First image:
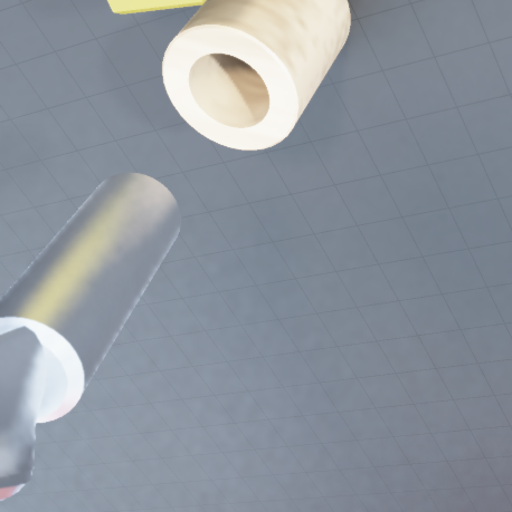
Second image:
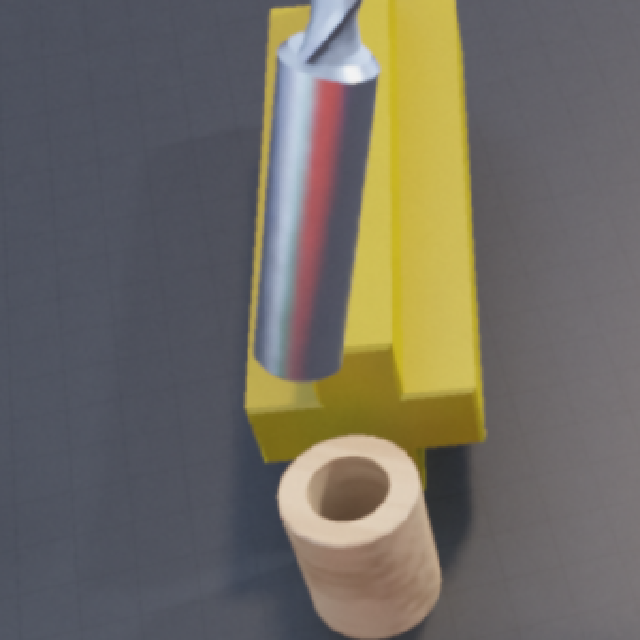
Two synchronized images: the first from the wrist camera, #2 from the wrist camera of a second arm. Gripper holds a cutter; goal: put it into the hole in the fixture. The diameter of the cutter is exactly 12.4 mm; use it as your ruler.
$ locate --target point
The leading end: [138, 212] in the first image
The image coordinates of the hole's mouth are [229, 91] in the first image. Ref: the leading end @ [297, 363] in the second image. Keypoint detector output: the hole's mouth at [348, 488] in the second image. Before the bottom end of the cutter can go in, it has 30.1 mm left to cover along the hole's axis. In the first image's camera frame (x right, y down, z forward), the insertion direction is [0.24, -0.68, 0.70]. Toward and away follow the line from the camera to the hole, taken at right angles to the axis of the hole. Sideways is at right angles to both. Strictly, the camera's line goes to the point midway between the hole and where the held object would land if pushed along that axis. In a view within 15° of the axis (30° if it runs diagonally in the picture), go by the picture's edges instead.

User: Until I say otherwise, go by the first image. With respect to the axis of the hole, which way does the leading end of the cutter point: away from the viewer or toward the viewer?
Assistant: away

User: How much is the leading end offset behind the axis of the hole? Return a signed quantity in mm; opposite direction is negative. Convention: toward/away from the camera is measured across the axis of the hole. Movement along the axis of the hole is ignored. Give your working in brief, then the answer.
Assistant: The first image: leading end at [138, 212], hole at [229, 91]
The second image: leading end at [297, 363], hole at [348, 488]
Let g be the gap along the axis, d the offset away from the first image's camera, and s the offset to the right in the first image
s ≈ -0.4 mm
In the first image it looks 20.9 mm out along the axis: 0.65 g + 0.76 d = 20.9
In the second image it looks 18.9 mm out along the axis: 0.64 g - 0.34 d - 0.69 s = 18.9
Solving: g = 30.1 mm, d = 1.8 mm
=> 1.8

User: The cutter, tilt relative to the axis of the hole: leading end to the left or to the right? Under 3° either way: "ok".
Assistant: ok
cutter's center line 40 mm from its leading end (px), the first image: [36, 351]
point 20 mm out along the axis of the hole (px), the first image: [176, 164]
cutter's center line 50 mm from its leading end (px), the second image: [333, 11]
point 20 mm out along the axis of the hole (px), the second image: [323, 405]
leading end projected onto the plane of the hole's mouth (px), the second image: [337, 493]
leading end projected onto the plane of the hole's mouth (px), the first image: [221, 96]
